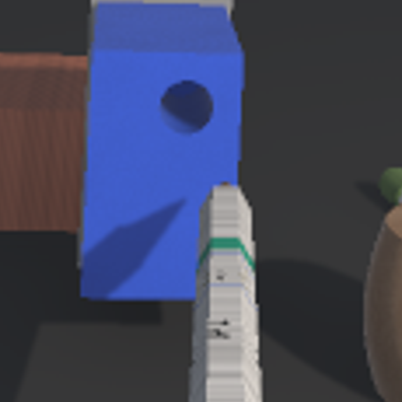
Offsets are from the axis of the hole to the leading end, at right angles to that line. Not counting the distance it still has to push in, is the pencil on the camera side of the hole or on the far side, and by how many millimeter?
On the far side, 13 mm.
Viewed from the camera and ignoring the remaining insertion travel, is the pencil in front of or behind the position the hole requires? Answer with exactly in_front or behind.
behind
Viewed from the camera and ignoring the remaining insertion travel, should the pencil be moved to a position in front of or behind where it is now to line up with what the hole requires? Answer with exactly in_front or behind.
in_front
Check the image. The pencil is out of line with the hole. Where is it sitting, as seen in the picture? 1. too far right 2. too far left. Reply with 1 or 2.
1
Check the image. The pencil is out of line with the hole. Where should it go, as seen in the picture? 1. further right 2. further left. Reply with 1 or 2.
2
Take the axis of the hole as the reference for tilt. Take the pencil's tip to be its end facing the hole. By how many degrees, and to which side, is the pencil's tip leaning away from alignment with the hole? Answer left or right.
5 degrees, right
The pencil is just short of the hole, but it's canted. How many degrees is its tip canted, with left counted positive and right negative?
-5°
